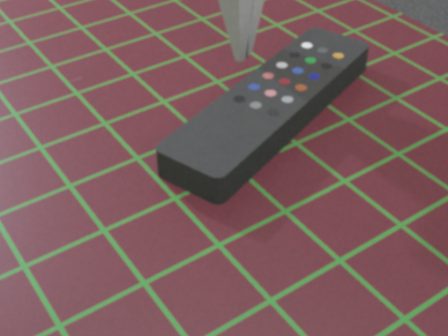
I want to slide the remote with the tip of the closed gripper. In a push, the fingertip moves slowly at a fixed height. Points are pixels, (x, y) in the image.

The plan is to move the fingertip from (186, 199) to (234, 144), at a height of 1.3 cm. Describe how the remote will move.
It slides along with almost no turn.
